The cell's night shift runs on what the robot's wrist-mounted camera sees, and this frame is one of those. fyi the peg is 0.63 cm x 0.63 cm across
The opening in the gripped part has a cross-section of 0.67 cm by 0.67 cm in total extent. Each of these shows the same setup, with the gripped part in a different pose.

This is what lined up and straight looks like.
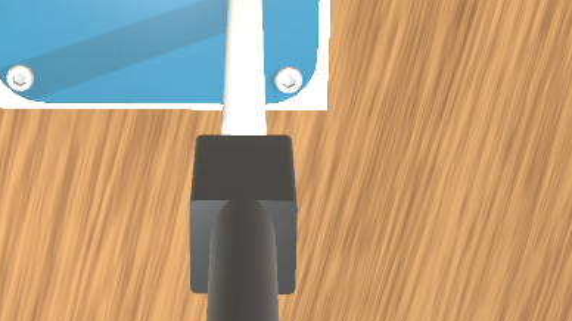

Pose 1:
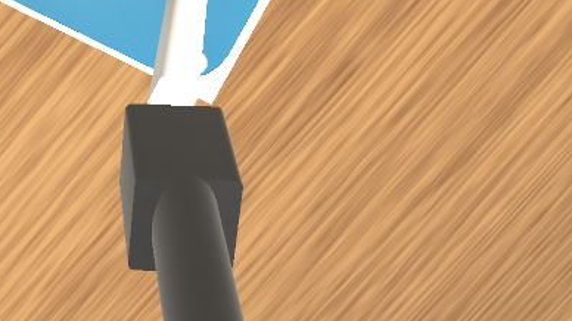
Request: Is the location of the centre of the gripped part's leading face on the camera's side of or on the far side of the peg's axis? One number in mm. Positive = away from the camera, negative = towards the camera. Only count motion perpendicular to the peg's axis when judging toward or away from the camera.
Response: -2
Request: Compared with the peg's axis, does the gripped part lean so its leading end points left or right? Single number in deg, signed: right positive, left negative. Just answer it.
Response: -9
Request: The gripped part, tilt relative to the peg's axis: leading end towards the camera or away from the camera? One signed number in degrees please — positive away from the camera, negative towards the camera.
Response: -3
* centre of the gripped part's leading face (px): (170, 147)
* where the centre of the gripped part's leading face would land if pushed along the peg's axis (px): (178, 88)
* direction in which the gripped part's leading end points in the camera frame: [-0.13, -0.45, 0.88]

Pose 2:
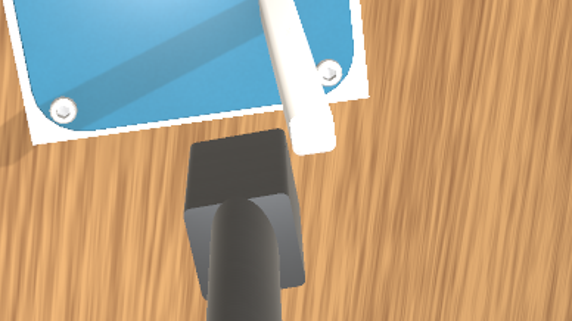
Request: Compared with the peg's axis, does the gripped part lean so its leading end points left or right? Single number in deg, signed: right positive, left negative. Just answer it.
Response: 4
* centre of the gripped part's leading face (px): (245, 177)
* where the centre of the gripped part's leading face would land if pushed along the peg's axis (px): (239, 142)
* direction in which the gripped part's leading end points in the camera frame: [0.01, -0.38, 0.92]

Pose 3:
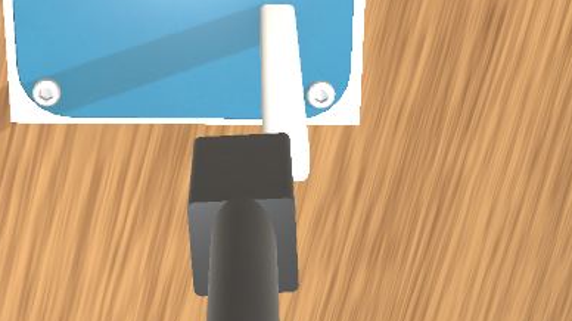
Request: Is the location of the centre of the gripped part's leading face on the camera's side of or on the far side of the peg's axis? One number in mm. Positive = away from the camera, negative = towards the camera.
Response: -1
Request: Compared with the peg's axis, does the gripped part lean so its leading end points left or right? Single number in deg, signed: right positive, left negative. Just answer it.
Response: 0
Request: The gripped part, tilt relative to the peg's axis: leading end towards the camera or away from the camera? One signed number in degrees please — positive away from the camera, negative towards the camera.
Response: 0
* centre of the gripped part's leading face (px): (244, 177)
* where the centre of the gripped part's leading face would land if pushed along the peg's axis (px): (244, 161)
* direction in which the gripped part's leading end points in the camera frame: [0.01, -0.38, 0.92]

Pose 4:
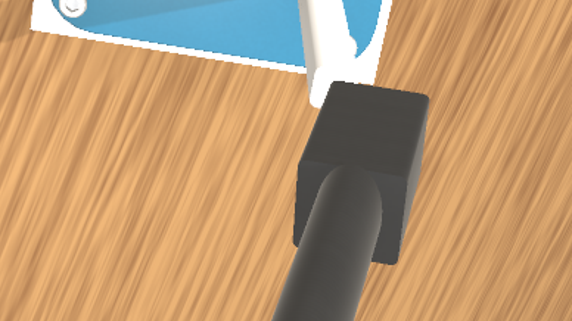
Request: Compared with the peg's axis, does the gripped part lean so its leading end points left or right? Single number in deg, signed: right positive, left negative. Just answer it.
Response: 16
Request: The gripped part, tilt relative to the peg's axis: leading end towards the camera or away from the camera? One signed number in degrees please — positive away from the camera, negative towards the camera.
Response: -5
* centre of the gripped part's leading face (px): (376, 128)
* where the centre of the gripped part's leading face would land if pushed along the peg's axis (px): (367, 90)
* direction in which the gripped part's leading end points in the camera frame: [0.26, -0.50, 0.83]

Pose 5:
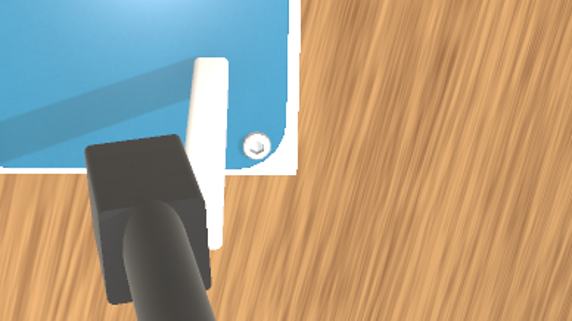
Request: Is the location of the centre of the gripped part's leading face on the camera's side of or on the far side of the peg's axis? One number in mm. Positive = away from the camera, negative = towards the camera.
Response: -8
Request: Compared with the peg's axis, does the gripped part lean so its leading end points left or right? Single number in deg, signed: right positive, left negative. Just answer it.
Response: -11
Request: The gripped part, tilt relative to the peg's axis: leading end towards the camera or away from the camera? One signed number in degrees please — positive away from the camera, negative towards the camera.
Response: 2
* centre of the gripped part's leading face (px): (136, 182)
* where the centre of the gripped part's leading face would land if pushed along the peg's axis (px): (137, 174)
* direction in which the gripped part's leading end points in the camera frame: [-0.19, -0.37, 0.91]

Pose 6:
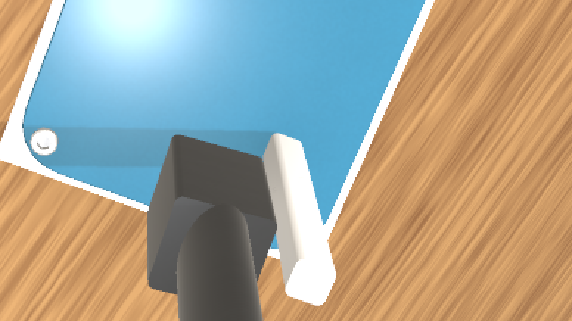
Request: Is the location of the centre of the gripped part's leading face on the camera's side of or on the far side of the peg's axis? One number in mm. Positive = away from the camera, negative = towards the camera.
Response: -20
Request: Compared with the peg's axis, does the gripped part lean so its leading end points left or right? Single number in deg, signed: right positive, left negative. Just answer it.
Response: -1
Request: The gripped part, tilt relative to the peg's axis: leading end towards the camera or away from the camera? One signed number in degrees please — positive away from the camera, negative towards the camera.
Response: -5
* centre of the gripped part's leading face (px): (205, 186)
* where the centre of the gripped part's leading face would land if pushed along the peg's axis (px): (204, 166)
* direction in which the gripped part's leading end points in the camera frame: [-0.06, -0.36, 0.93]
